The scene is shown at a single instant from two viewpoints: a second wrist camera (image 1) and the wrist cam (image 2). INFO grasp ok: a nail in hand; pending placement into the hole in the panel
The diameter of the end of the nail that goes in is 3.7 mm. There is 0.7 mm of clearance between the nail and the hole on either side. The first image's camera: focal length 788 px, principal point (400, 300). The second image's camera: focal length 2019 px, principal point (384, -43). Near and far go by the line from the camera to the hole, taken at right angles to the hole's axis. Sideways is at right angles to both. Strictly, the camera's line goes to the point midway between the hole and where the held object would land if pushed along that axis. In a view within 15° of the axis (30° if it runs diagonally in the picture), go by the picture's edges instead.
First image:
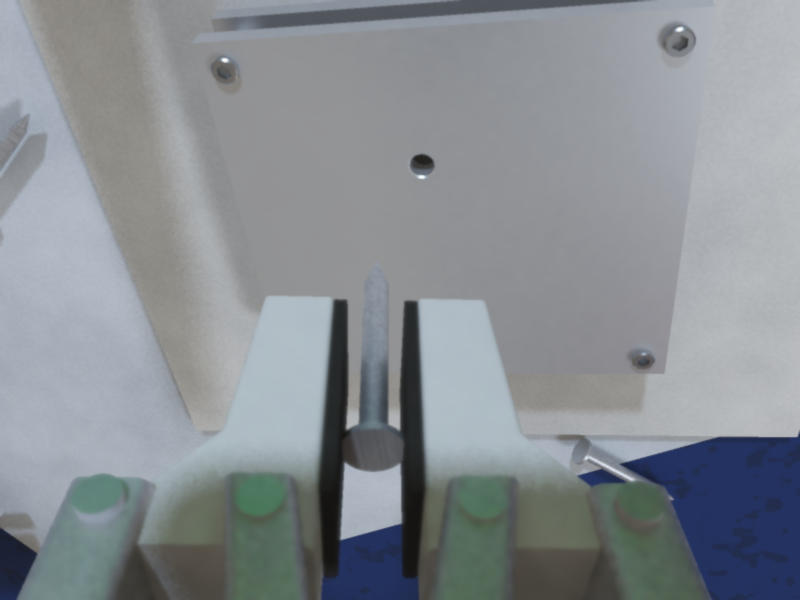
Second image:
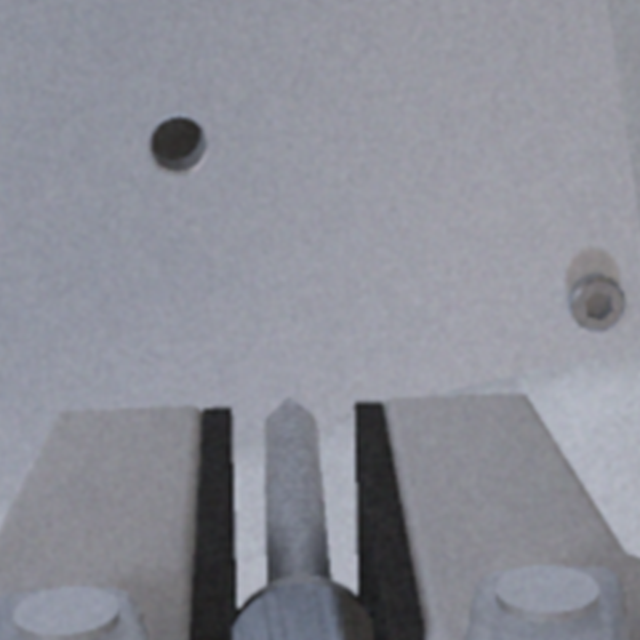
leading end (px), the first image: (376, 262)
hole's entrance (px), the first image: (421, 166)
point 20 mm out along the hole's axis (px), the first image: (412, 220)
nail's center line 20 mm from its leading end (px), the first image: (374, 352)
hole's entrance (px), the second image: (178, 144)
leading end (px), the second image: (289, 401)
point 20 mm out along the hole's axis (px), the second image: (201, 201)
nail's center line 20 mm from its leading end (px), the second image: (295, 521)
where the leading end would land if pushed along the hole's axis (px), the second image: (220, 230)
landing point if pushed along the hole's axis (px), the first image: (406, 128)
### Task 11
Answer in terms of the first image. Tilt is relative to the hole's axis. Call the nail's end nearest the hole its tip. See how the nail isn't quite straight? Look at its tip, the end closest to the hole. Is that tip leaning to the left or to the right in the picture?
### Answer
Left
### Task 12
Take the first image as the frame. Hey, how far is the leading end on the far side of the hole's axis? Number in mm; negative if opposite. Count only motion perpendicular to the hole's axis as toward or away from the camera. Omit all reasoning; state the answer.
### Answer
-7.7
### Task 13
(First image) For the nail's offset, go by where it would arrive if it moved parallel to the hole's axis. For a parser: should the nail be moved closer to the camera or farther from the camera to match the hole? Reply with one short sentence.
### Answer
It should be moved farther from the camera.
